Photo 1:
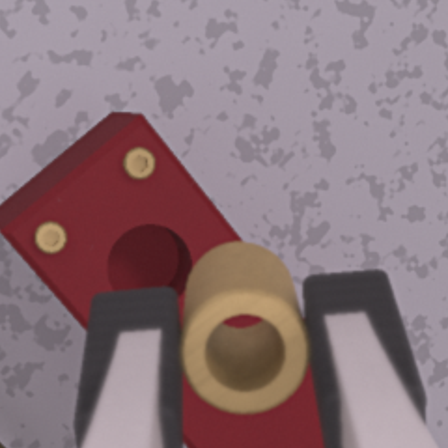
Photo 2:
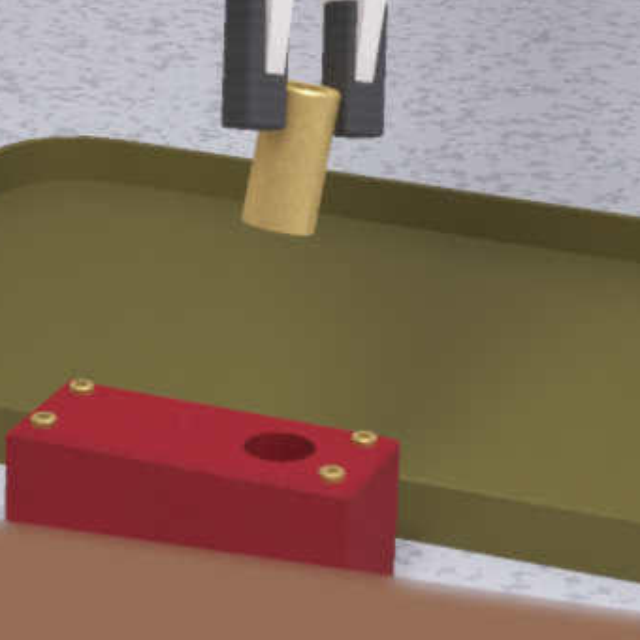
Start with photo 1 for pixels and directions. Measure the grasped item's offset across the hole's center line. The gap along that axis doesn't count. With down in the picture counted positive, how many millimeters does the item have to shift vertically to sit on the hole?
2.2 mm
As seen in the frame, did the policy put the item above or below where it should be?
Above
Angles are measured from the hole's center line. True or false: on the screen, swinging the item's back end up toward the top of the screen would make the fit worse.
False
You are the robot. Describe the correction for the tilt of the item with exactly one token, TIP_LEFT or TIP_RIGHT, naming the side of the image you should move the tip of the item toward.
TIP_LEFT
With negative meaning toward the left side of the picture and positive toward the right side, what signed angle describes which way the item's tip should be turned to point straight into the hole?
-13°
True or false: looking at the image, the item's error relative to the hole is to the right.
True
